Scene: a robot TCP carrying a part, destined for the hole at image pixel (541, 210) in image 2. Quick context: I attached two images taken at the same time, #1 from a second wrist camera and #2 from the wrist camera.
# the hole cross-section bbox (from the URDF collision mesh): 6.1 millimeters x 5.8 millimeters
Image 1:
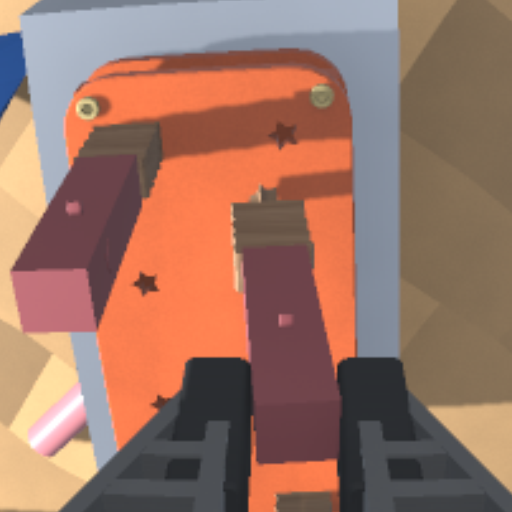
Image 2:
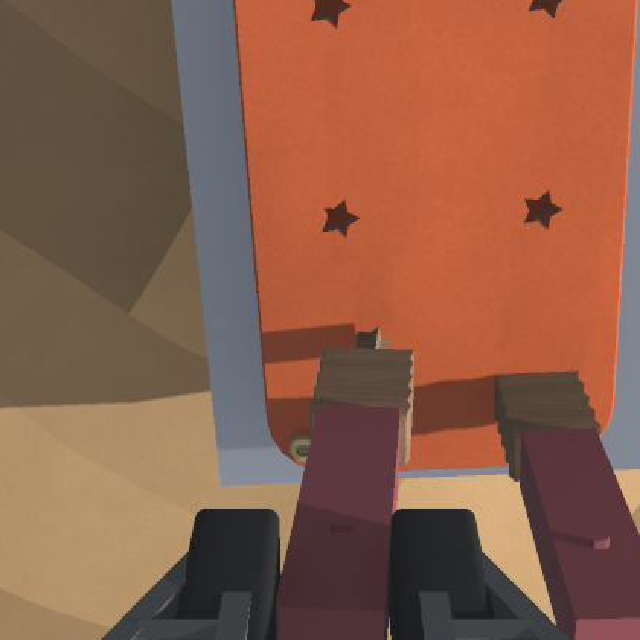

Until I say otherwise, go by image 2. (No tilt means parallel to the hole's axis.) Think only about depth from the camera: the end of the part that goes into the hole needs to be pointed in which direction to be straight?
Toward the camera

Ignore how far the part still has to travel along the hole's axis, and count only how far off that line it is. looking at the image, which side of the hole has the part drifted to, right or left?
left

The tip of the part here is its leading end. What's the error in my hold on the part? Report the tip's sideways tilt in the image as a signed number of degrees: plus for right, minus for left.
5°

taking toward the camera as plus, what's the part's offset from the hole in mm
-13.0 mm

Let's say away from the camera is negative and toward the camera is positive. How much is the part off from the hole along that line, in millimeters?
-13.0 mm
